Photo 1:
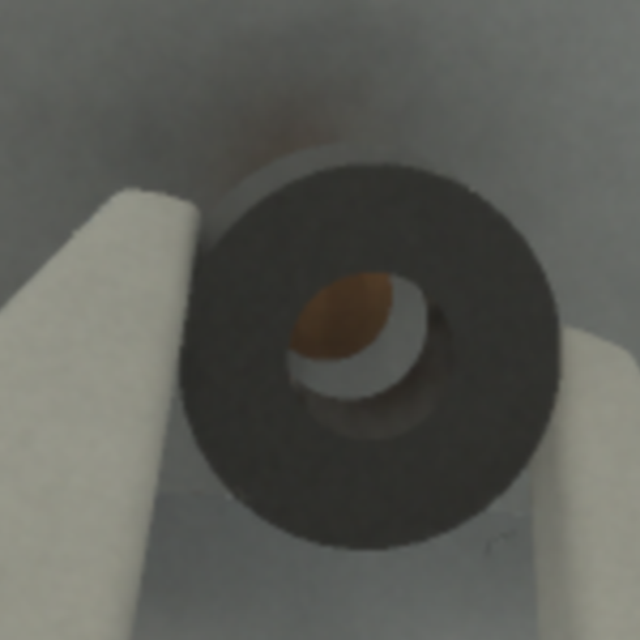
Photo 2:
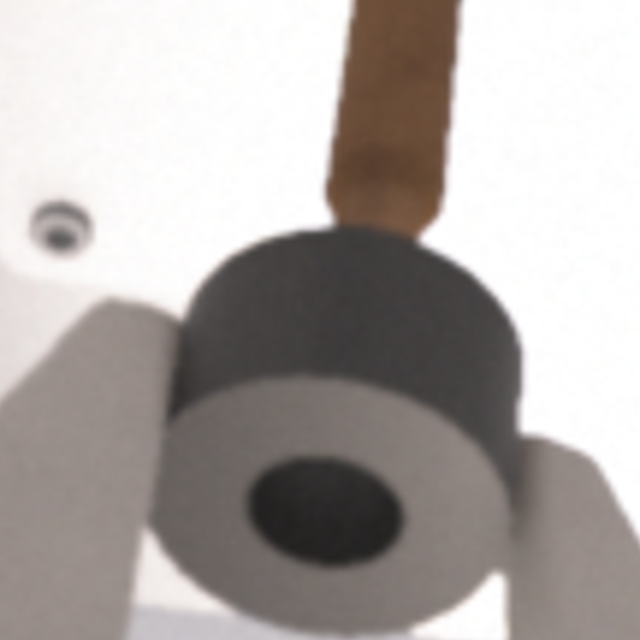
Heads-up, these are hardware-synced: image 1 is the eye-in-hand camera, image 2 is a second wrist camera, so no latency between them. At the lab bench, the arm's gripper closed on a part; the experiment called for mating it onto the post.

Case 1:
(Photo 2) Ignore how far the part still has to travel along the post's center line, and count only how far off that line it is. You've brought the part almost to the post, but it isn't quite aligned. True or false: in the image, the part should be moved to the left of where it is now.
False

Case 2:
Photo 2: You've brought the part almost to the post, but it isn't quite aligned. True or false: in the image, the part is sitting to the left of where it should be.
True

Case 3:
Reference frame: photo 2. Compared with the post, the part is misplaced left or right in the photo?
Left

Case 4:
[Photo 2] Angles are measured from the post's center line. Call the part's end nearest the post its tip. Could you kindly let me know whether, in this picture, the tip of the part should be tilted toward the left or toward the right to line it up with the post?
The tip should be tilted toward the left.

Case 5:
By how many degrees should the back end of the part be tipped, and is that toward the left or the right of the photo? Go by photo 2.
2°, toward the right.

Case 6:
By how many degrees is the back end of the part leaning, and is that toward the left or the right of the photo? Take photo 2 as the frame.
2°, toward the left.

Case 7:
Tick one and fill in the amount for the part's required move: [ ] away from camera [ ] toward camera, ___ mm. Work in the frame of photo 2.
Toward camera, 0.7 mm

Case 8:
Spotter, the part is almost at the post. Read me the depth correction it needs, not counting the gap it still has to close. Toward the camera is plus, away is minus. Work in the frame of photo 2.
+0.7 mm

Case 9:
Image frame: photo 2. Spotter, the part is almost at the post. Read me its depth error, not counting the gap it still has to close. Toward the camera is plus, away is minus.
-0.7 mm
